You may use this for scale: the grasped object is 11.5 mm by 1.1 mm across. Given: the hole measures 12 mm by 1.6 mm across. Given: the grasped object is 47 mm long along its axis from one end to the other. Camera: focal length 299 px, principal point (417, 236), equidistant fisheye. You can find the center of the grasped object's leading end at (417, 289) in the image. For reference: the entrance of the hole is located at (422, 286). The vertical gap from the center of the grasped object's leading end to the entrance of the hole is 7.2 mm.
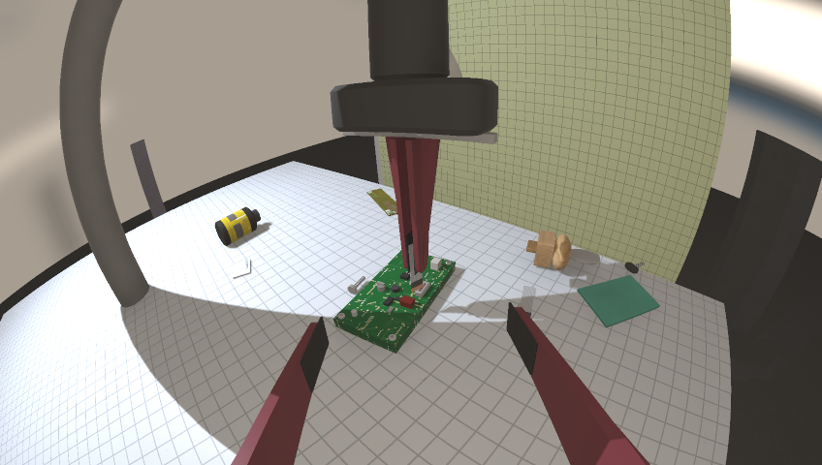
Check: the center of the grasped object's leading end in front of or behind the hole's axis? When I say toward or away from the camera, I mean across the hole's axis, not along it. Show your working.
Lower end at (417, 289), hole at (422, 286)
Gap along the axis ≈ 7.2 mm
Pushed straight in, it lands at (417, 295)
Its miss has a component of 8.6 px toward the viewer
Scale that way ≈ 0.74 px/mm
Offset = 8.6 / 0.74 = 11.6 mm
So: in front
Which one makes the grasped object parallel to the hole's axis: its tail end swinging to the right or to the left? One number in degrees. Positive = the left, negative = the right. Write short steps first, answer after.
Lower end at (417, 289)
10 mm back along its center line: (416, 280)
If it were straight, that would be at (416, 280)
The difference has a component of 0.1 px to the right
At about 1.2 px/mm, that's 0.1 / 1.2 = 0.1 mm
Its tail end leans asin(0.1 / 10) = 1° that way, so its lower end points to the left
So: 1
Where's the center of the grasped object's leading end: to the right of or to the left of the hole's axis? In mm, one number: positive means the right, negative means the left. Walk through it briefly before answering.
Lower end at (417, 289), hole at (422, 286)
Gap along the axis ≈ 7.2 mm
Pushed straight in, it lands at (417, 295)
Its miss has a component of 5.6 px to the left
Scale that way ≈ 1.13 px/mm
Offset = 5.6 / 1.13 = 5.0 mm
So: -5.0
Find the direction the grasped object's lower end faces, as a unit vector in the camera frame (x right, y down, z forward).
[0.04, 0.86, 0.50]
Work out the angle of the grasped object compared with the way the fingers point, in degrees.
3
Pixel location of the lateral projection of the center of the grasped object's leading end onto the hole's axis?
(422, 280)
